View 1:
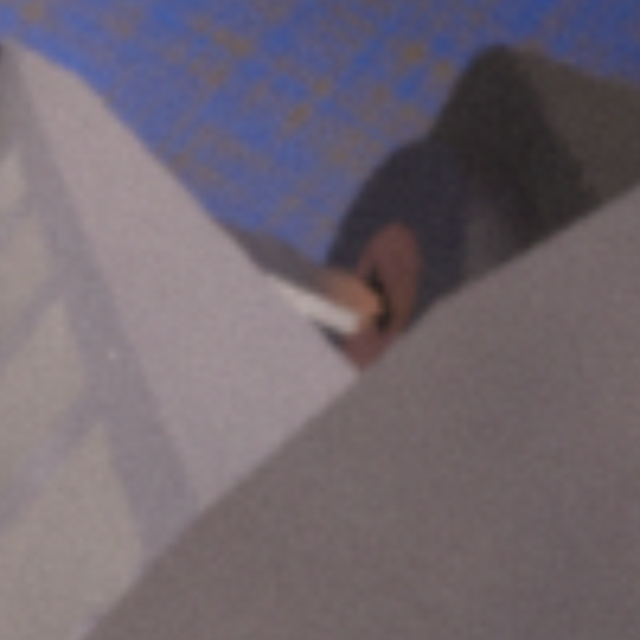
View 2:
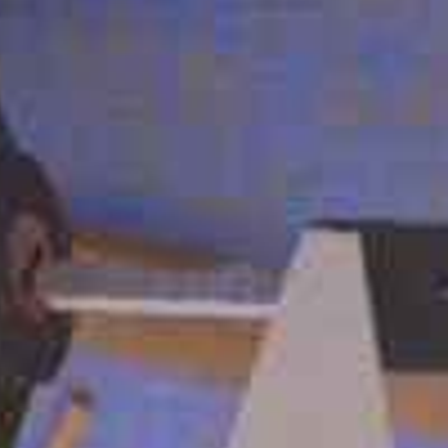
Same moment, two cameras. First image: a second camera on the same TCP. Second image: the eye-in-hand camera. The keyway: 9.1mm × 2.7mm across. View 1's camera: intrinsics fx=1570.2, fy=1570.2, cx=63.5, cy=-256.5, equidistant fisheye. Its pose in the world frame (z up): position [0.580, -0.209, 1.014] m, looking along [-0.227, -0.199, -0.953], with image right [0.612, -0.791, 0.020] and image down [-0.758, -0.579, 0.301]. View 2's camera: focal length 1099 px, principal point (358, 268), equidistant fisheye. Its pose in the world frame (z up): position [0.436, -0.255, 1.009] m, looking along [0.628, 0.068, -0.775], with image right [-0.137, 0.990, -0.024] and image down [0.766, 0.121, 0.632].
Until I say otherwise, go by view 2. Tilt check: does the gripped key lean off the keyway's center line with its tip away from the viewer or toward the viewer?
Toward

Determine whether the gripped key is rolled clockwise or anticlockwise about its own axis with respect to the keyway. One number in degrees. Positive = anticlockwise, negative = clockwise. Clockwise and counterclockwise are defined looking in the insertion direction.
2

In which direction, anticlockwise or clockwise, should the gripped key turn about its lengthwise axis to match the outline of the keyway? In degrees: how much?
2 deg clockwise

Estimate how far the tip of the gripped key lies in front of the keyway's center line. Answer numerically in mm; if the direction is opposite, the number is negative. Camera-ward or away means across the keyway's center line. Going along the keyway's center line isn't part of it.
2

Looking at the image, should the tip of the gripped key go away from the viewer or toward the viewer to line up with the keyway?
Away

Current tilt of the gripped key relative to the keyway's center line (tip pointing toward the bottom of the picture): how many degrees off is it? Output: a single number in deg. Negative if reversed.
-8

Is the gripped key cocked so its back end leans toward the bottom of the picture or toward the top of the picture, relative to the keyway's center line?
Down
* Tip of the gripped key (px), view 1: (372, 310)
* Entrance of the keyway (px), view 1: (378, 299)
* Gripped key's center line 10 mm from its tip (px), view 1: (282, 269)
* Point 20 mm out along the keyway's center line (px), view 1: (177, 242)
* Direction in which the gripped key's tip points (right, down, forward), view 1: [0.85, 0.49, 0.17]
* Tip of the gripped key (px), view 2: (36, 279)
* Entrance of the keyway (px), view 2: (32, 267)
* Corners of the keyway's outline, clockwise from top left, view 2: (37, 238), (43, 254), (27, 298), (20, 282)
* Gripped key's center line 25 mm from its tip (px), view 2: (228, 286)
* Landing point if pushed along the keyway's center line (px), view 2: (28, 280)
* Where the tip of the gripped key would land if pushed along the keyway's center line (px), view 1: (384, 314)
